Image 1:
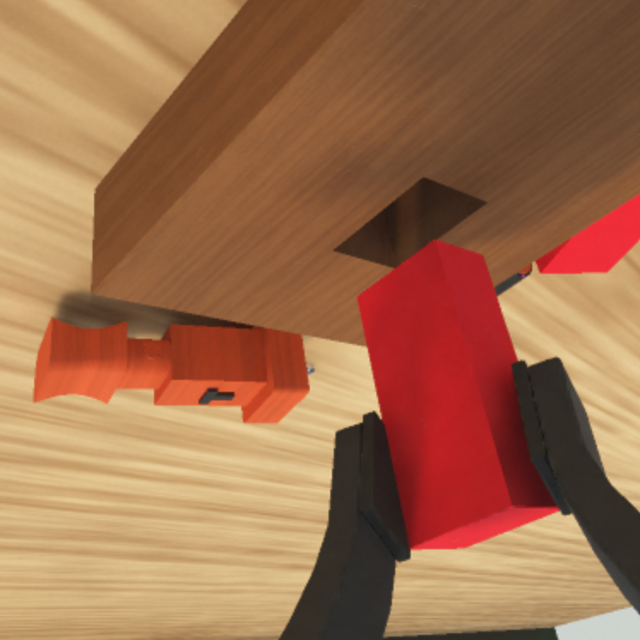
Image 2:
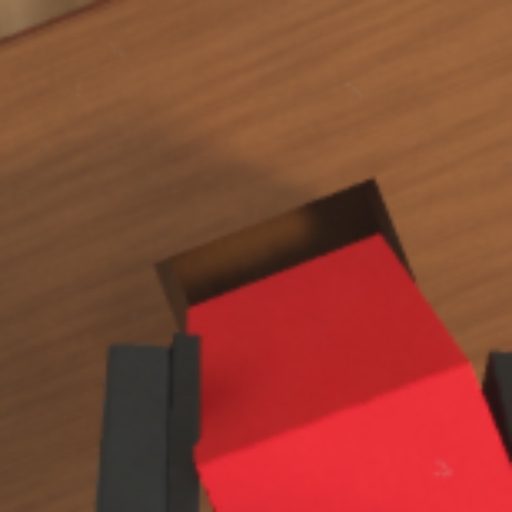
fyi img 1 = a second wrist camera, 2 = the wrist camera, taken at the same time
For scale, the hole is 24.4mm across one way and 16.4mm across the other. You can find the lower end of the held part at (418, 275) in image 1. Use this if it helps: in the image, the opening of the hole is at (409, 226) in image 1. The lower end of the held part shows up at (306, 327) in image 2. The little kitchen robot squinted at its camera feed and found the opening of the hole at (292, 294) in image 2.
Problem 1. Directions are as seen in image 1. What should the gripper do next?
It's lined up and straight, so slide it straight in.
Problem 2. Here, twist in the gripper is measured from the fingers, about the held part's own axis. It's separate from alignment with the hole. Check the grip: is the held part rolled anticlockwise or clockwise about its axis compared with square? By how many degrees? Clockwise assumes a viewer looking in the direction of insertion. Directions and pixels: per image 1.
anticlockwise, 25°
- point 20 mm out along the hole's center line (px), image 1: (436, 327)
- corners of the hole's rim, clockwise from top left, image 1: (332, 250), (423, 176), (488, 202), (397, 269)
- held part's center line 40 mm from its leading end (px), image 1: (484, 523)
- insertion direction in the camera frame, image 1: [-0.17, -0.79, 0.59]
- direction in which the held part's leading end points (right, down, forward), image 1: [-0.17, -0.79, 0.59]
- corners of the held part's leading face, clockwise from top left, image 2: (187, 308), (379, 233), (425, 347), (232, 422)
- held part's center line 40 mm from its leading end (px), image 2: (362, 490)
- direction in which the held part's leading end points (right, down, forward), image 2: [0.03, -0.01, 1.00]
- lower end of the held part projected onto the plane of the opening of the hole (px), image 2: (296, 300)
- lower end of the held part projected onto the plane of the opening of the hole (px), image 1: (405, 226)
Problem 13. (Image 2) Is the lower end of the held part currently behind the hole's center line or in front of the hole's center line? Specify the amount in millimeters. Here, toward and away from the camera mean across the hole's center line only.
behind, 1 mm
